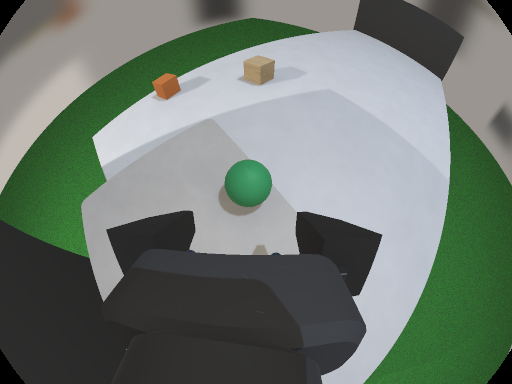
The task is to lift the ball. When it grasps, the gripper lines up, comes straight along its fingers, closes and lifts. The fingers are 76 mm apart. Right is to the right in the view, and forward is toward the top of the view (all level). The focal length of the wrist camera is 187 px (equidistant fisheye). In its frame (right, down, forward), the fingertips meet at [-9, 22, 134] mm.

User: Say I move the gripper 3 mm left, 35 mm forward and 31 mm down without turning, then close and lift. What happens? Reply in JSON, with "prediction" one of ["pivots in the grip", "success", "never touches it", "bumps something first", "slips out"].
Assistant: {"prediction": "never touches it"}
